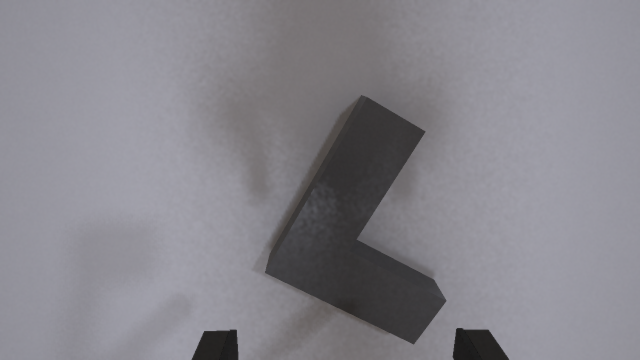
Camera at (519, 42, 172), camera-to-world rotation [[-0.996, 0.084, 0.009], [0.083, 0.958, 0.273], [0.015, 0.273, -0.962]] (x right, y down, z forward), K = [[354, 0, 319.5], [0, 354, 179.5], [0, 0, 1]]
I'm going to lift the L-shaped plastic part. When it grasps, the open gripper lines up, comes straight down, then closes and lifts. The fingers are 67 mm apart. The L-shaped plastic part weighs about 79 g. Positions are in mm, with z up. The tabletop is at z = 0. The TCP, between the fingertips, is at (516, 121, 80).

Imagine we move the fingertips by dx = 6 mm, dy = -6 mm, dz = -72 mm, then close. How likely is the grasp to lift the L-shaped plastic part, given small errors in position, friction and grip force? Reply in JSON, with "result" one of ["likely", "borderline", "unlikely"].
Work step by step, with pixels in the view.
Open fingertips: (253, 230) and (387, 230)
Their height above the table: 8 mm
Way in: clear.
The fingers overlap it by 11 mm from their tips.
Width at the pads: 39 mm
Once gripped, the pads press on it about 20° from head-on.
Weight: about 79 g
Center of mass: (355, 234), 17 mm horizontally from the middle of where it's gripped
The pads can hold that.
Answer: {"result": "likely"}

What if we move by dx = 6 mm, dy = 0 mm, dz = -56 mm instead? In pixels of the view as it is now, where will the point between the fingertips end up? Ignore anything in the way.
(323, 257)
